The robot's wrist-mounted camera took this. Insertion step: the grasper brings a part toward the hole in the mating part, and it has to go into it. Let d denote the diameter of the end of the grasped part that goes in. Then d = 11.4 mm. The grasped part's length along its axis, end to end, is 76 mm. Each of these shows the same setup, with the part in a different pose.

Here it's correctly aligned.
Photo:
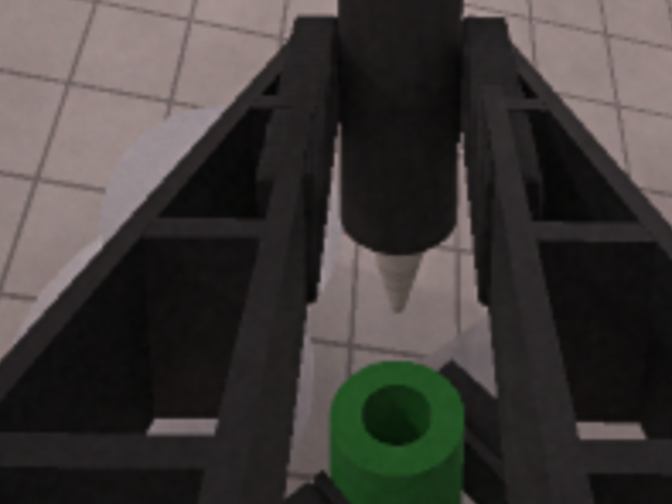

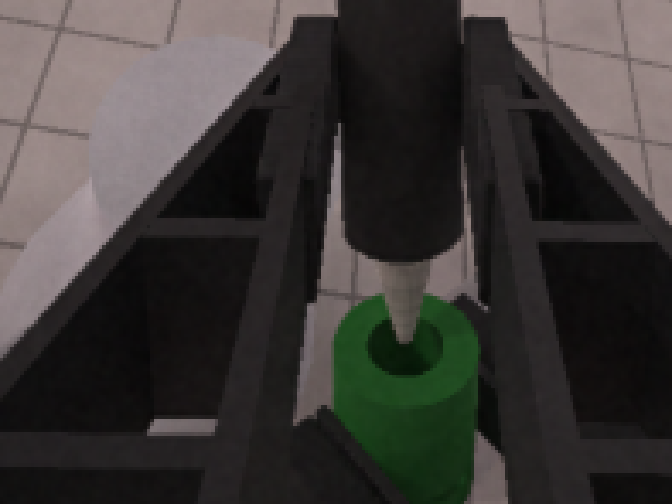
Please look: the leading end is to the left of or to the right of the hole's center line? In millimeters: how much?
0 mm

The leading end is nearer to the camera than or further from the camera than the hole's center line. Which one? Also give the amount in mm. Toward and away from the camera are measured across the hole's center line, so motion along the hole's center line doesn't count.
0 mm

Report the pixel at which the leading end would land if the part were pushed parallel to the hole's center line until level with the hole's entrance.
[404, 344]

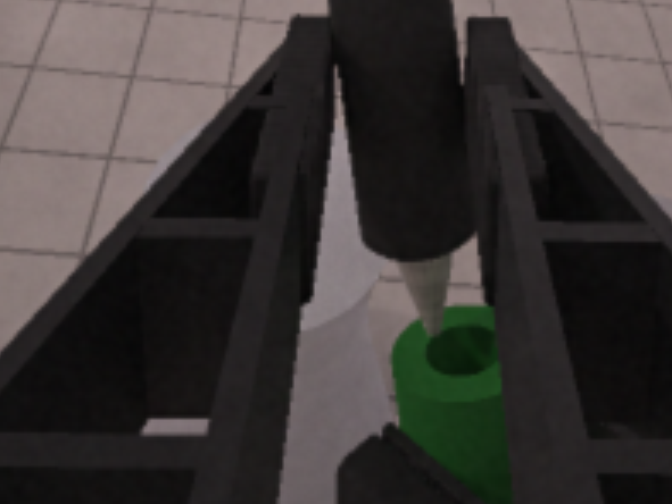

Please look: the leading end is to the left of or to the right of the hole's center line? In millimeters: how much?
4 mm left

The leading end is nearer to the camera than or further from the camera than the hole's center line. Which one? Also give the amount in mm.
2 mm further

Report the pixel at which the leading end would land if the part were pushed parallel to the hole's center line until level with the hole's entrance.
[435, 344]

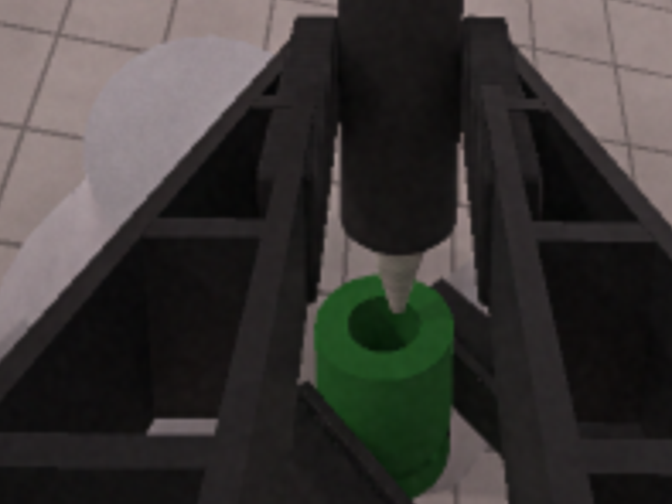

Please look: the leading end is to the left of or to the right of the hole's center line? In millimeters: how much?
2 mm right

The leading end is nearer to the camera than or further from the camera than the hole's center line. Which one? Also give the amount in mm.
0 mm

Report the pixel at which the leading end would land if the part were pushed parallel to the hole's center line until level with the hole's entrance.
[397, 322]

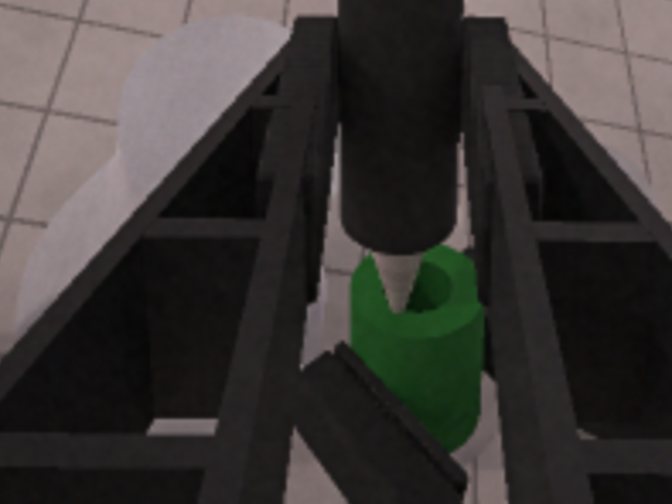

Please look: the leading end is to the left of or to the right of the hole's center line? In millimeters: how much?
3 mm left

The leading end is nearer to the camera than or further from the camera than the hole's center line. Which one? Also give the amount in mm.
5 mm nearer

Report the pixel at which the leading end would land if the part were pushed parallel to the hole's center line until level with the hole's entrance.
[397, 308]

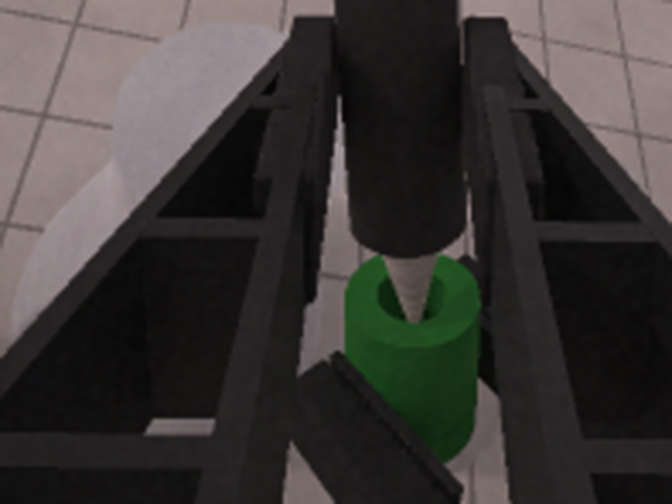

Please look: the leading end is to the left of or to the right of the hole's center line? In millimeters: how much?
0 mm

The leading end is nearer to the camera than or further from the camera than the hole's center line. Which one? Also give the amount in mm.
7 mm nearer

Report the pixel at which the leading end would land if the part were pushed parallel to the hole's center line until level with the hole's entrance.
[414, 326]

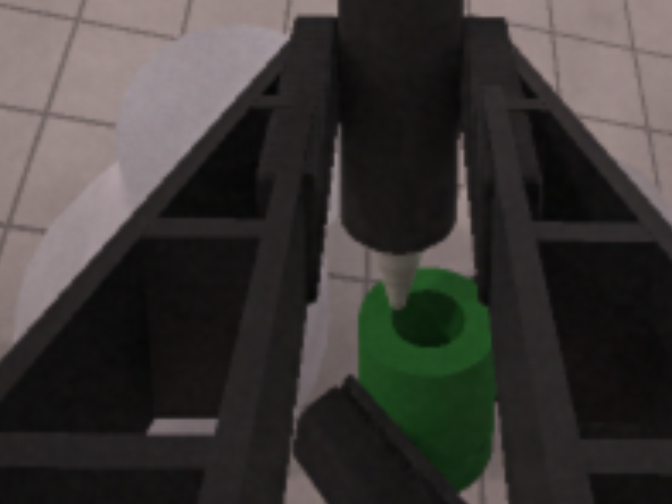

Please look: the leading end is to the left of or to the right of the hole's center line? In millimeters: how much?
5 mm left

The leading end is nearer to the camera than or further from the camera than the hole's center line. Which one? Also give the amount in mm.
2 mm further

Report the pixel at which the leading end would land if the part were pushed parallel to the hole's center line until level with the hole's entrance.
[397, 306]

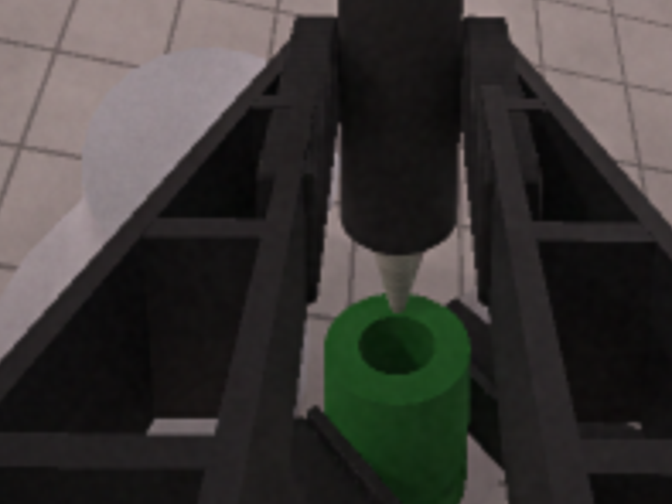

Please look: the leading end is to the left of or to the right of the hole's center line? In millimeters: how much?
0 mm

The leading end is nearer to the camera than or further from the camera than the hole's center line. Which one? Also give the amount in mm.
8 mm further

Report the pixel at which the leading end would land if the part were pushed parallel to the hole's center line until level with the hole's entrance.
[397, 308]
